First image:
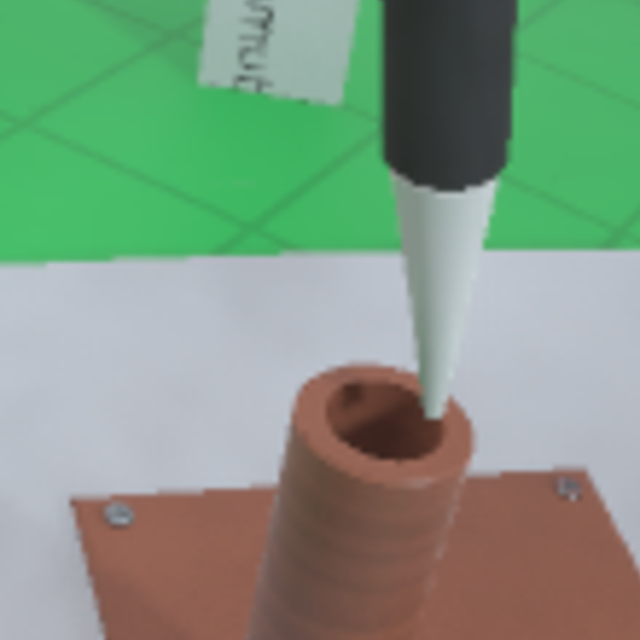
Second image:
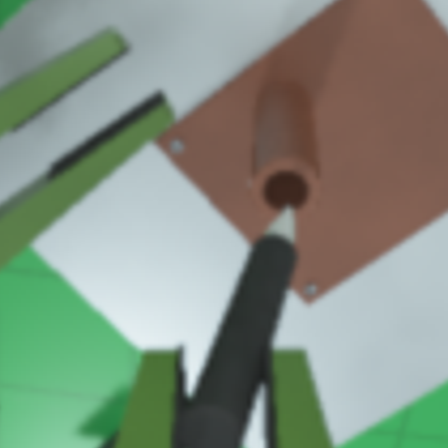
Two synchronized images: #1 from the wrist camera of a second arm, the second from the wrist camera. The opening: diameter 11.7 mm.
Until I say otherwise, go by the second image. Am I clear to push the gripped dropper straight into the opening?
No. Swing the gripped dropper's tail end 7 degrees right and 8 degrees farther from the camera, pivoting on its tip. Move the gripped dropper 4 mm closer to the camera. Then push it straight in.
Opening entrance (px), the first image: (385, 419)
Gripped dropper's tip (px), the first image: (433, 412)
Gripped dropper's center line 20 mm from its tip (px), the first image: (441, 242)
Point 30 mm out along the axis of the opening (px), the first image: (449, 150)
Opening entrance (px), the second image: (285, 191)
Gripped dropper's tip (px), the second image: (289, 210)
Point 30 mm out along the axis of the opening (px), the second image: (286, 251)
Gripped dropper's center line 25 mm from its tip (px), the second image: (276, 248)
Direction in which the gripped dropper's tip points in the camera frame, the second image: [0.18, -0.43, 0.89]
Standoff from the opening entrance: 2 mm
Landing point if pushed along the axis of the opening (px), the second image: (289, 206)
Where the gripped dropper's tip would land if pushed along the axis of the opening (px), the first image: (428, 431)
